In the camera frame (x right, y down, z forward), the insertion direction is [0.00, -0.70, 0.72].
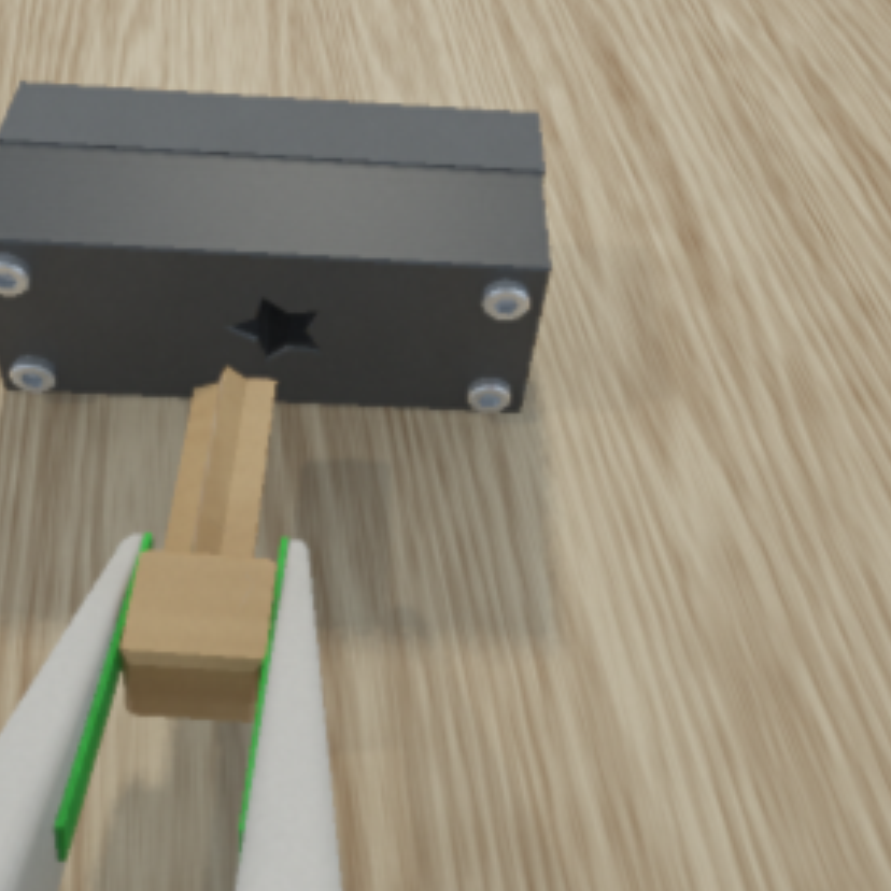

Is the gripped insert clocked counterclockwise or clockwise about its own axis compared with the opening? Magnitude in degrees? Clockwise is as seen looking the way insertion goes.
4.5° clockwise
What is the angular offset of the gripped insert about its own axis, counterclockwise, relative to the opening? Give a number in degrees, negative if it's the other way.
-4.5
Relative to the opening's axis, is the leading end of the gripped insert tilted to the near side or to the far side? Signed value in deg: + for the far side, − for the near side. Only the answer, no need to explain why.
0.0
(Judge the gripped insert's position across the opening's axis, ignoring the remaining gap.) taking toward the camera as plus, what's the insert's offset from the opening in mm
+1.3 mm
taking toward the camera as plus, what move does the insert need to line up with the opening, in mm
-1.3 mm
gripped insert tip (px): (239, 390)
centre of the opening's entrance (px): (278, 331)
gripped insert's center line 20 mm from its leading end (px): (217, 525)
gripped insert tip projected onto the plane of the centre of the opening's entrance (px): (249, 321)
